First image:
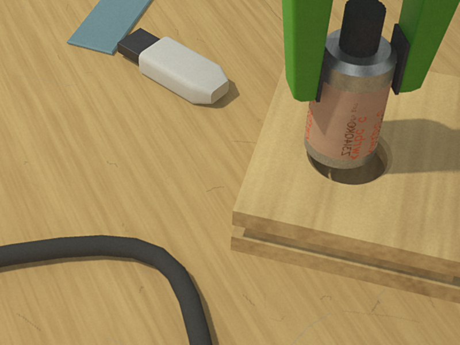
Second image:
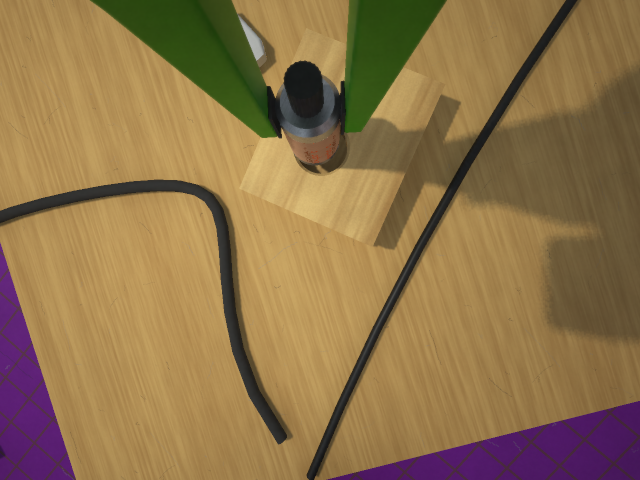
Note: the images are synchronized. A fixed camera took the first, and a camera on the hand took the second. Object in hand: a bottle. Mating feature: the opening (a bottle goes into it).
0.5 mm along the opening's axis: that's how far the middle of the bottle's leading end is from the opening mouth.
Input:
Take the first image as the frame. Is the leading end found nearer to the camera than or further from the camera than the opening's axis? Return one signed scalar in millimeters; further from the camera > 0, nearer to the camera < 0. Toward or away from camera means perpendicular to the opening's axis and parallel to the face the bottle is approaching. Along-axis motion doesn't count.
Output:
+1

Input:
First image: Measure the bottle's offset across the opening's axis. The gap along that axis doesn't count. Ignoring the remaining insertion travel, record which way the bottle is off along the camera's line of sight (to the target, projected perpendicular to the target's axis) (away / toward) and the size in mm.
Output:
Away, 1 mm

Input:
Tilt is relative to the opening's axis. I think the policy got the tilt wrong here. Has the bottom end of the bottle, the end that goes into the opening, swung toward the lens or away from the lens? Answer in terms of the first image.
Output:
toward

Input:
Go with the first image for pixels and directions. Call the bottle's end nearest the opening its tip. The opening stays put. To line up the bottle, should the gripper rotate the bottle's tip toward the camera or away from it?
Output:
Rotate the tip 2° away from the camera.
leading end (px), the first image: (338, 148)
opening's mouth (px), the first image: (349, 153)
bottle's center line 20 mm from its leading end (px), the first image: (348, 96)
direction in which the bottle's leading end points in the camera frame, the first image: [-0.05, 0.71, 0.70]
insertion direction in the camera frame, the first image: [-0.04, 0.69, 0.73]
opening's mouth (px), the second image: (321, 147)
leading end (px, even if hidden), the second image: (315, 142)
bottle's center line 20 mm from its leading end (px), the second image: (311, 124)
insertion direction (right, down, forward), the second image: [0.06, -0.03, 1.00]
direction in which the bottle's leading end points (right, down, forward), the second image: [0.05, 0.01, 1.00]
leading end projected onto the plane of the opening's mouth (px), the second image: (315, 143)
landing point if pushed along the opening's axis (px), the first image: (338, 149)

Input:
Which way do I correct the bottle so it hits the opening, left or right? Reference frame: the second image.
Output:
right

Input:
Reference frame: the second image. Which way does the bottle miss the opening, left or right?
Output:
left

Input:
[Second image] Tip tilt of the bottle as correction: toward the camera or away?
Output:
As correction, the tip should be tilted 2° away from the camera.

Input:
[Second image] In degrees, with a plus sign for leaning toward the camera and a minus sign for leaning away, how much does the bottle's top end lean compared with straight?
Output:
-2°
